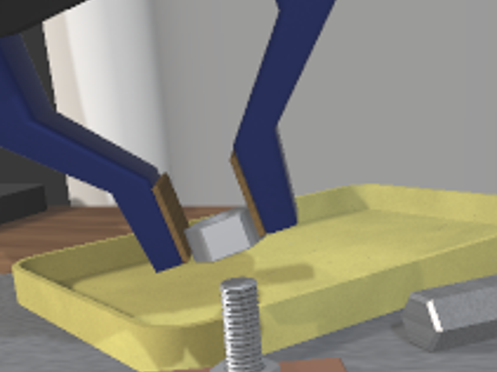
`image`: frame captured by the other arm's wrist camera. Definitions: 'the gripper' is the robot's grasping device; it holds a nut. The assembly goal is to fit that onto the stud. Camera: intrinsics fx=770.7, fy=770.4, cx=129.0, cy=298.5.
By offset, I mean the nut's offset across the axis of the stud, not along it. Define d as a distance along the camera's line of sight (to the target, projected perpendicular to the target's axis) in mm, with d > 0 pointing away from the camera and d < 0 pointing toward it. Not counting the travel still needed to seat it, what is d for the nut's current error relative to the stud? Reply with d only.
-6.3
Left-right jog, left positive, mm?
-0.9 mm
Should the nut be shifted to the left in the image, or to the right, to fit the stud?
It should be shifted to the right.
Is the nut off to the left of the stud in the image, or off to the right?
It's off to the left.
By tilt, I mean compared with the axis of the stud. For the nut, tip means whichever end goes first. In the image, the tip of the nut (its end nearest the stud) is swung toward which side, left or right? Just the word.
right
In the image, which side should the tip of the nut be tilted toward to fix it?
Left
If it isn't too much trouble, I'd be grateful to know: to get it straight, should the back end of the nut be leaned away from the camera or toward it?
Toward
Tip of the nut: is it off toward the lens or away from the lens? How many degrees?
Toward the lens, 3.7°
